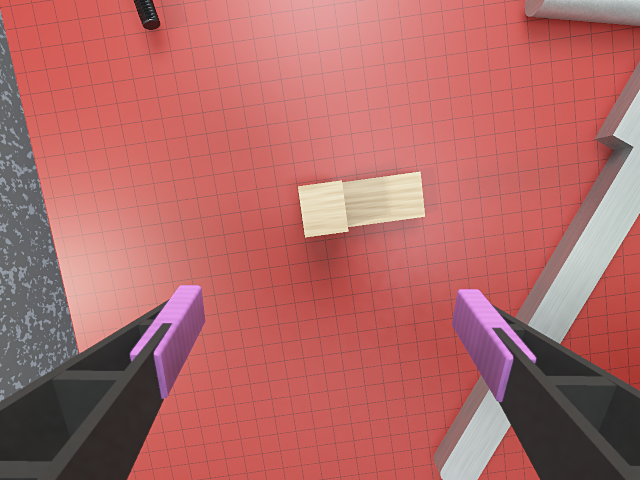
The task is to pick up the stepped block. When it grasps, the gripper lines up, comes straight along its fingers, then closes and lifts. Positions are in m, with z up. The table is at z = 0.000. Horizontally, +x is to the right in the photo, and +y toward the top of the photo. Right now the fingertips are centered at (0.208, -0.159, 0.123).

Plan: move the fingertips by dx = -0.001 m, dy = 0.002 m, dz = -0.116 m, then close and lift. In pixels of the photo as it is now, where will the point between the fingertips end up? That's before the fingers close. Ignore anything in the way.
(320, 247)

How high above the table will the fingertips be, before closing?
0.007 m

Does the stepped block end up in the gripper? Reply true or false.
false
